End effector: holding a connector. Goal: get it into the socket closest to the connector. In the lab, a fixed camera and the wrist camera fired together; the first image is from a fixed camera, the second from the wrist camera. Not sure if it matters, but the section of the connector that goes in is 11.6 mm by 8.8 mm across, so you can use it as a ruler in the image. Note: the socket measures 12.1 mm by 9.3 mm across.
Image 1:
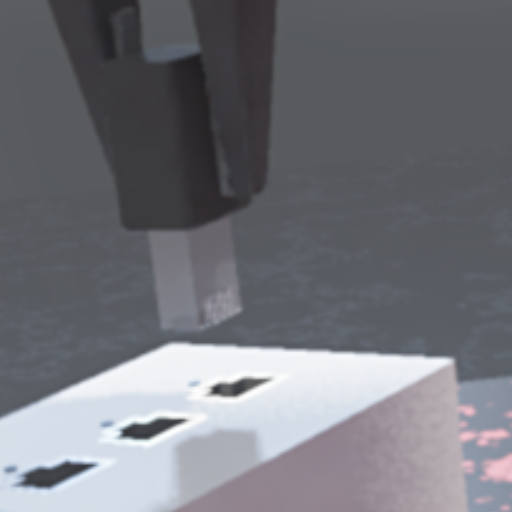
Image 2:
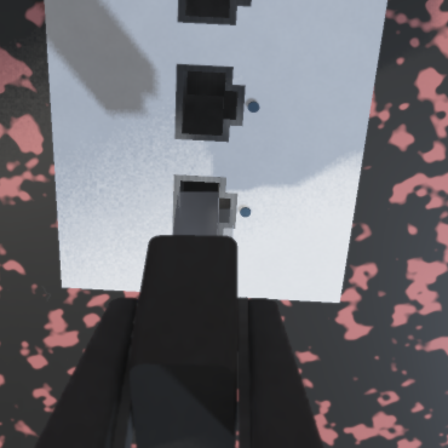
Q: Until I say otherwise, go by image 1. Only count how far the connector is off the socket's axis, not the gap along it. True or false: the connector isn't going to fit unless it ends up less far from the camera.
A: False

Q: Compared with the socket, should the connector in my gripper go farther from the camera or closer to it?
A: It should go farther from the camera.

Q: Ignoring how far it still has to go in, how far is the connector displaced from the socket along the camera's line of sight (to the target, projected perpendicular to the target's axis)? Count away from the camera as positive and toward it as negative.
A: -5 mm

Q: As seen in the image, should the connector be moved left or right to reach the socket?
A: Right

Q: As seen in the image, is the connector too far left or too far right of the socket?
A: Too far left

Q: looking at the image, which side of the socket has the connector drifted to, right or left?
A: left
